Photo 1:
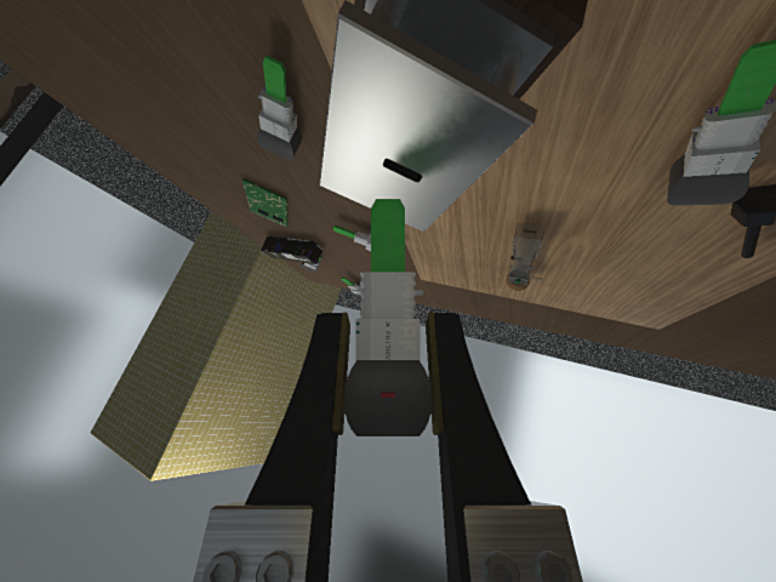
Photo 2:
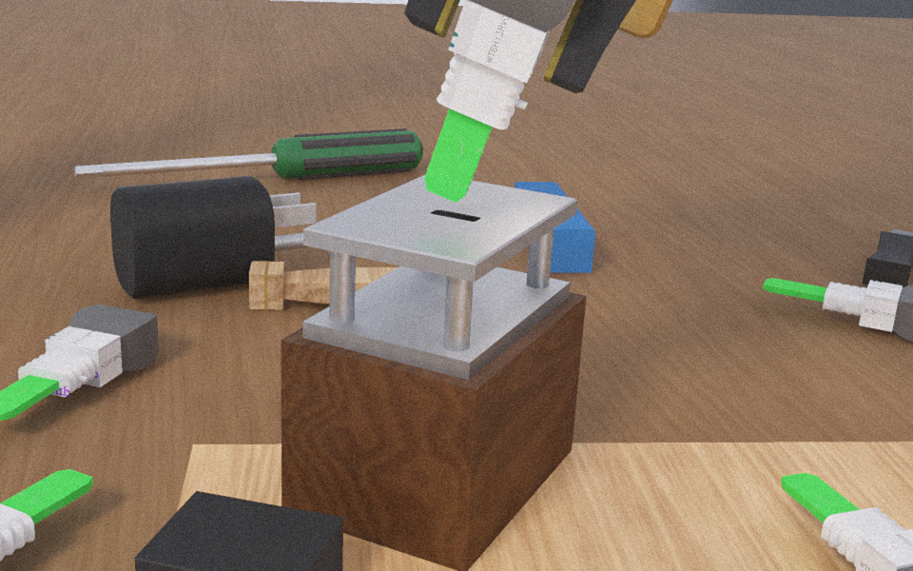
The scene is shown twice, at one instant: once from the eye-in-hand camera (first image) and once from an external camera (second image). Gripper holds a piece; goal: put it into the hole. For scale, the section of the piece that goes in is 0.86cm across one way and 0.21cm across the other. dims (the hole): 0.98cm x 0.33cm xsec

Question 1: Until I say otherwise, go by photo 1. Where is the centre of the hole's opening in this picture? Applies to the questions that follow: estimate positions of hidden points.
(402, 170)
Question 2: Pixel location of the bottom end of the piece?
(388, 200)
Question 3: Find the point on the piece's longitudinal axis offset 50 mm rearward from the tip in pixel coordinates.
(388, 396)
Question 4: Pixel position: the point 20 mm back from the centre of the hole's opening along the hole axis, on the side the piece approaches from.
(376, 241)
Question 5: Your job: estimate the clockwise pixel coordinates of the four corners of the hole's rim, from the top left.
(386, 158), (422, 175), (417, 182), (382, 165)
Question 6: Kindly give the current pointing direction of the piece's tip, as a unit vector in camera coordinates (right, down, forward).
[0.00, -1.00, 0.07]
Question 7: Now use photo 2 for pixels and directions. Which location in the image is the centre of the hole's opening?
(455, 215)
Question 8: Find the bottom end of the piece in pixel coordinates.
(442, 194)
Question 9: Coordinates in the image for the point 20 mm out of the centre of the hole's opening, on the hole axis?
(460, 117)
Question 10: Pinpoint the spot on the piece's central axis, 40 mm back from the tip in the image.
(511, 9)
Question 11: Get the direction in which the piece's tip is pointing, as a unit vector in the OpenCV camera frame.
[-0.31, 0.77, 0.56]
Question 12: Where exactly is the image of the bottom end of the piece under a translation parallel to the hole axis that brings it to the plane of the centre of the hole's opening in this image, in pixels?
(441, 222)
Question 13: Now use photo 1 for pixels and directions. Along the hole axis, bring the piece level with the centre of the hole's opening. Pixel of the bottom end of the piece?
(394, 182)
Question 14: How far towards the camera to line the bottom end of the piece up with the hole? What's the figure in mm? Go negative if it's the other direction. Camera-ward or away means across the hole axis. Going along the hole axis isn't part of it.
5.7
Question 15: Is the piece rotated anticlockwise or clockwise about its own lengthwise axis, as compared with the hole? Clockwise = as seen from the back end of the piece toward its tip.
Anticlockwise
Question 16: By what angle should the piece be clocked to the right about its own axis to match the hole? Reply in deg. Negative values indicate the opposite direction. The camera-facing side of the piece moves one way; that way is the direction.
14
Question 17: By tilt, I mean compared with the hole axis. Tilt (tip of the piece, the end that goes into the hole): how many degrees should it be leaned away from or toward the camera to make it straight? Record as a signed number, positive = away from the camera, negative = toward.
9°
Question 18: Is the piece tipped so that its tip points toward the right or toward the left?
Its tip points toward the left.
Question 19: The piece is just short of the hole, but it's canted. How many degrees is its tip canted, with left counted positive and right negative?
+20°
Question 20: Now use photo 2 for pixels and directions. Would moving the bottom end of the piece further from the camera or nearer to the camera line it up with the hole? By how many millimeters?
Further, 5.1 mm
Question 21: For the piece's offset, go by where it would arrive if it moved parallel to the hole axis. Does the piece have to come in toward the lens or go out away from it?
out
